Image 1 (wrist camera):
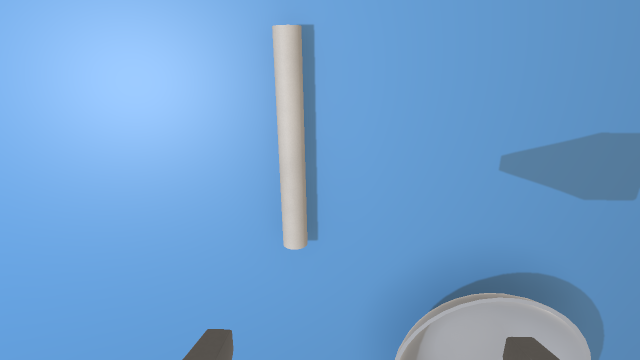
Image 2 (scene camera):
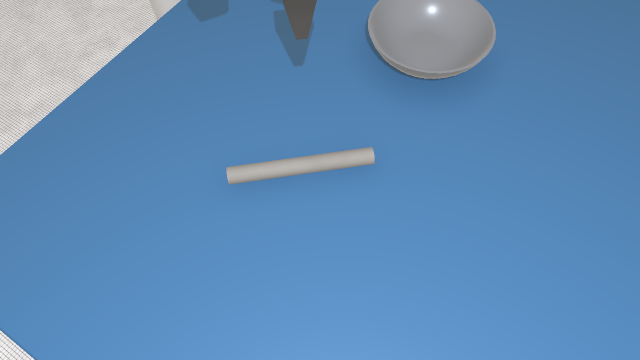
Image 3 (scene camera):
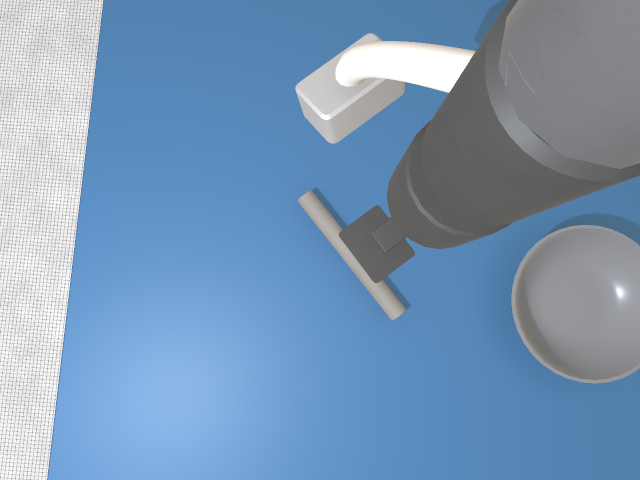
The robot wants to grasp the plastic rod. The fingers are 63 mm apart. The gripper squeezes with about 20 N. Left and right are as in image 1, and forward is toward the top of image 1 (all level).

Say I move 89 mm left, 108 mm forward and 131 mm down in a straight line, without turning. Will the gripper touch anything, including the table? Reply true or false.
false
